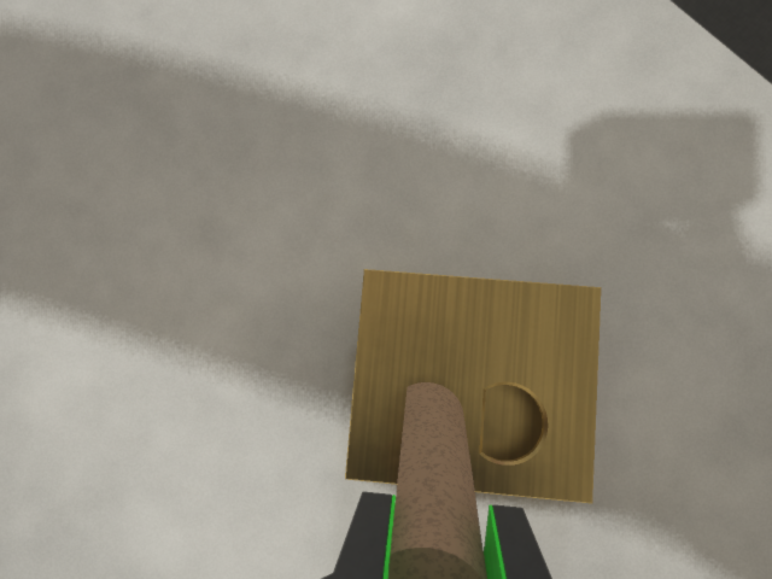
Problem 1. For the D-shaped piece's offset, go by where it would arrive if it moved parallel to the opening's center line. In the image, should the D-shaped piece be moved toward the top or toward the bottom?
Bottom
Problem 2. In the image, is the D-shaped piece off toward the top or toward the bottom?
Top
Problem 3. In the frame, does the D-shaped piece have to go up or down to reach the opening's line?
It has to go down in the frame.
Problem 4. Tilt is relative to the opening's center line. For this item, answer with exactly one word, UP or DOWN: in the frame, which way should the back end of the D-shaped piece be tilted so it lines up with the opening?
UP
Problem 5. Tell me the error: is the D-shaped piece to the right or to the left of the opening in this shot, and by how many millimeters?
To the left, 26.7 millimeters
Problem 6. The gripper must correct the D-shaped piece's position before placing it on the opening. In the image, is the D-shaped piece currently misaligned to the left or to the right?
To the left
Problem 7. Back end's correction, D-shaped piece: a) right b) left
a
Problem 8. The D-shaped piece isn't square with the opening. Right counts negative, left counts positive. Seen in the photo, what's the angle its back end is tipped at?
2°
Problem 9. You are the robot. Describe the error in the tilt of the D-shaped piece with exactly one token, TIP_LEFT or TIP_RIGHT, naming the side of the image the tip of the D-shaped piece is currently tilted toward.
TIP_RIGHT
